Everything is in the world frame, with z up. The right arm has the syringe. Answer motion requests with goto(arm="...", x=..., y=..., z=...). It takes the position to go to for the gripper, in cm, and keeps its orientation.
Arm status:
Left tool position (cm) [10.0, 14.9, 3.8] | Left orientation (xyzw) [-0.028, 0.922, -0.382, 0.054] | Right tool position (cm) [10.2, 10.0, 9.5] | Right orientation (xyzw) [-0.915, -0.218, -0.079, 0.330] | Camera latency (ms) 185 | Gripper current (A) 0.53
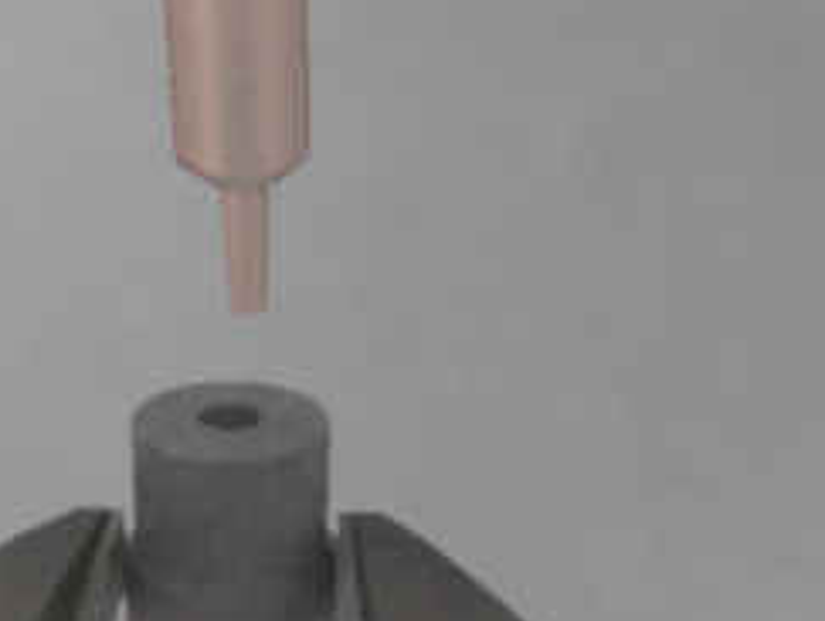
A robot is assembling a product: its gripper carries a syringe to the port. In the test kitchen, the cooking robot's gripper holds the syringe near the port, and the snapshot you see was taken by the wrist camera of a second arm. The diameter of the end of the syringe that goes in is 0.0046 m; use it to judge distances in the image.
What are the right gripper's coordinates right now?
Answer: [10.2, 10.0, 9.5]
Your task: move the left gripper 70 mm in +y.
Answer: goto(arm="left", x=10.0, y=21.9, z=3.8)
